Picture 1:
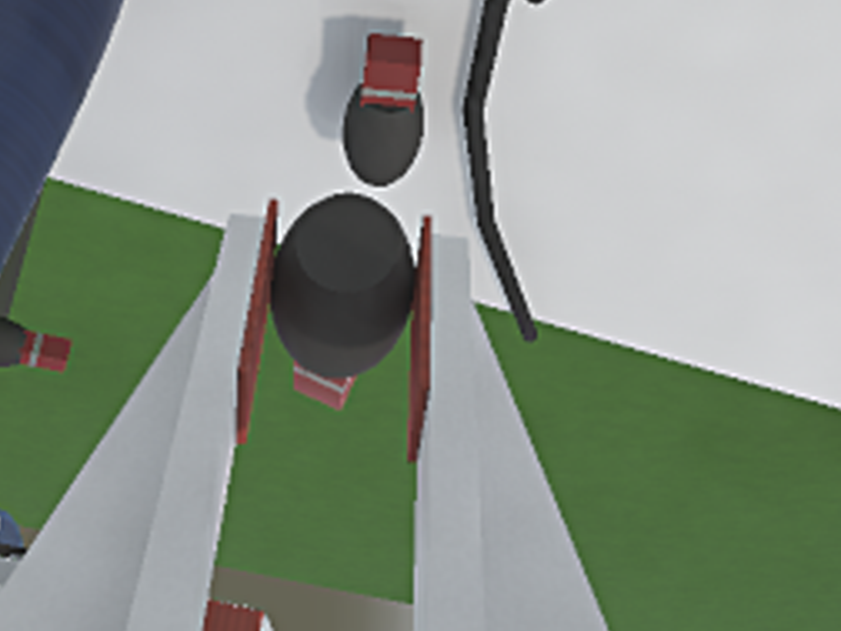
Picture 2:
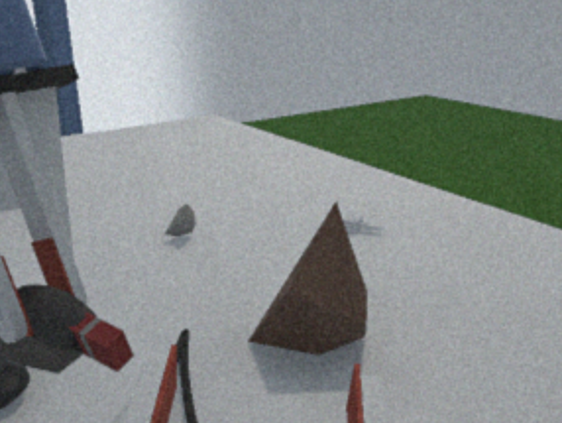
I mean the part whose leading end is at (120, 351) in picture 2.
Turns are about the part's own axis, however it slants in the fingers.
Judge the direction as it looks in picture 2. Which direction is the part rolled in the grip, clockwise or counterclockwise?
Counterclockwise
